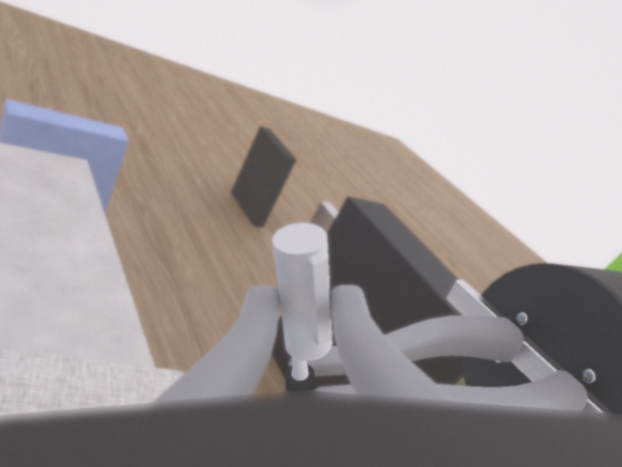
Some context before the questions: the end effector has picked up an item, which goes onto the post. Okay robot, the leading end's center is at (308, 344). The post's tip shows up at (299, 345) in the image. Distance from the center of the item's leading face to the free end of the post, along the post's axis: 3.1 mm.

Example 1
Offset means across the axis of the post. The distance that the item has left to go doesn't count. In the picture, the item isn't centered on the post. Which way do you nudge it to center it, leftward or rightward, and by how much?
Leftward, 2.6 mm
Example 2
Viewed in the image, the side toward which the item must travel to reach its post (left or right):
Left
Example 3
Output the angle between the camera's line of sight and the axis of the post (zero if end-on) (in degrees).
44°
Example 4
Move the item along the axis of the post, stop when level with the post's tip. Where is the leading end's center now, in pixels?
(309, 352)
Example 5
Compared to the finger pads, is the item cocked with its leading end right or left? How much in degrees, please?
Right, 4°
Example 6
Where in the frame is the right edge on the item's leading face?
(332, 342)
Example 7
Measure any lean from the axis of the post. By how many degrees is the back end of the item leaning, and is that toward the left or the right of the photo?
3°, toward the left.
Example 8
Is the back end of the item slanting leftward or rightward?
It slants leftward.
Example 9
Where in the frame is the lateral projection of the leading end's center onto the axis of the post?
(298, 337)
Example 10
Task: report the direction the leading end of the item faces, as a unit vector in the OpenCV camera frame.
[0.05, 0.81, 0.58]
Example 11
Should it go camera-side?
No.
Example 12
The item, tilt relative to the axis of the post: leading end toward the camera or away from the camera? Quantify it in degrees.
0°
